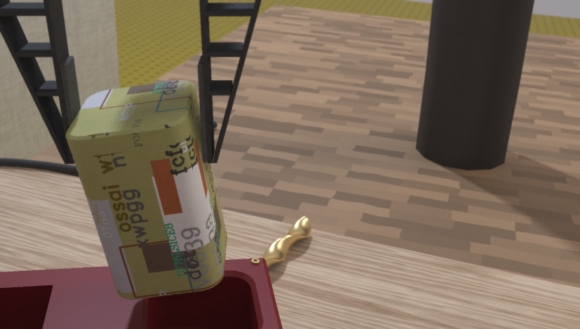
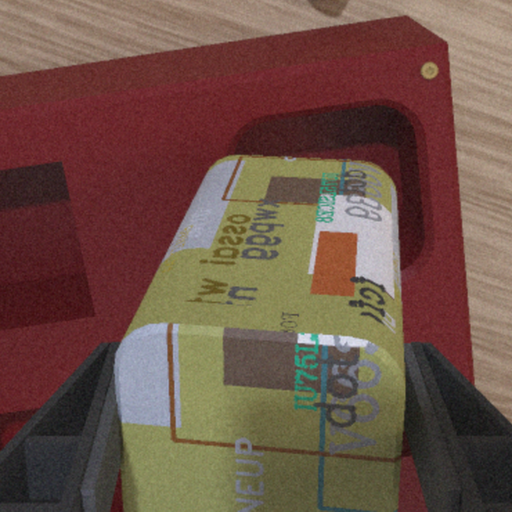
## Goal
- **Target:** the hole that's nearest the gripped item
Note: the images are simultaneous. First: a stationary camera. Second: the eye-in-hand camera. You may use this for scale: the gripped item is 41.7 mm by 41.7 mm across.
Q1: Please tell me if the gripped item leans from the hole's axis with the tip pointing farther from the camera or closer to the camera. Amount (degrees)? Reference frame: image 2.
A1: 0°
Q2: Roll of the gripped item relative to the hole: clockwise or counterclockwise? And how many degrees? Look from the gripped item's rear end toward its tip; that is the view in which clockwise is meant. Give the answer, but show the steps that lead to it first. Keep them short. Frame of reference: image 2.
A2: Across its tip, its midline runs from [209, 239] to [389, 250]
Matched to the hole, that would run from [210, 250] to [388, 238]
So it's rolled about 8° clockwise
=> clockwise, 8°
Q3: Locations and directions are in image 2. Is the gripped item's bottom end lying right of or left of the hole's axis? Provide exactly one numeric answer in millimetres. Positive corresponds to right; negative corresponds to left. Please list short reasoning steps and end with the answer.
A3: Tip at [297, 244], hole at [332, 202]
Gap along the axis ≈ 21.6 mm
Pushed straight in, it lands at [289, 209]
Its miss has a component of 42.6 px left
Scale that way ≈ 4.09 px/mm
Offset = 42.6 / 4.09 = 10.4 mm
=> -10.4
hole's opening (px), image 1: [201, 304]
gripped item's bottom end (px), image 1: [175, 263]
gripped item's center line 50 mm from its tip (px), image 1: [145, 154]
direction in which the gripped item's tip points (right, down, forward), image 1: [0.13, 0.87, 0.48]
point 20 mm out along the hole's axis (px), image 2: [344, 234]
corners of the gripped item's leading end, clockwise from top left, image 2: [207, 155], [394, 164], [384, 329], [210, 316]
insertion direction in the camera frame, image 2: [-0.04, -0.28, 0.96]
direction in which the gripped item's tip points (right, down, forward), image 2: [0.14, -0.33, 0.93]
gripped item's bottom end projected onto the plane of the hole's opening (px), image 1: [176, 306]
